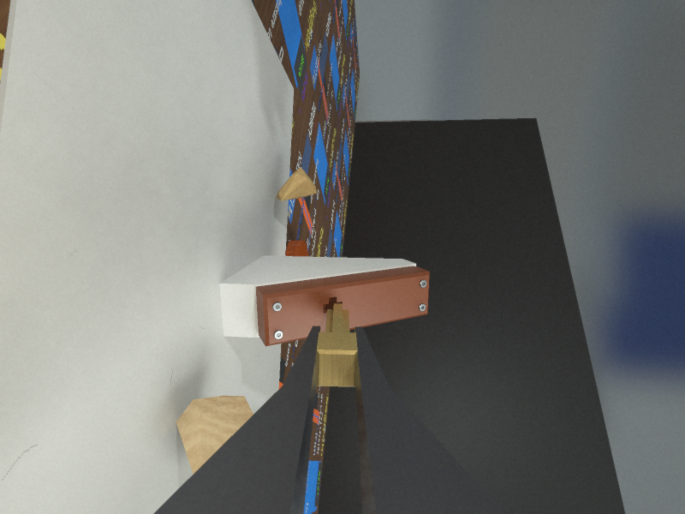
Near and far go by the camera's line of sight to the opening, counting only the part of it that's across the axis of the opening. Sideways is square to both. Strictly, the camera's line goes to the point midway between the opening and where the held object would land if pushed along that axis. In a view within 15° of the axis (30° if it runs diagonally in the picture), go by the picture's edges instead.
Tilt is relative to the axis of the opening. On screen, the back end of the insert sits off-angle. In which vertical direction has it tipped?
Down

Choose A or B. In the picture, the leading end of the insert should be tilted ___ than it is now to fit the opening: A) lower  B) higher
A

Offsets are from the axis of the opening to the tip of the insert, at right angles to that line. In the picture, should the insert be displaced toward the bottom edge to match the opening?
No

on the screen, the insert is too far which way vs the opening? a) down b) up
a

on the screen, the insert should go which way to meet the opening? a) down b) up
b

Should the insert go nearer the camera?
Yes

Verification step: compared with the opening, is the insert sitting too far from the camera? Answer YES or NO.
YES

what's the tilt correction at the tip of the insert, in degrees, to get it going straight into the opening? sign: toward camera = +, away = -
+18°

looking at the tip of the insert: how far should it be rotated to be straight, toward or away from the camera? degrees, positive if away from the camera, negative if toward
-18°

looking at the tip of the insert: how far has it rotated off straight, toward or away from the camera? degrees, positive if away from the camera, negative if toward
+18°
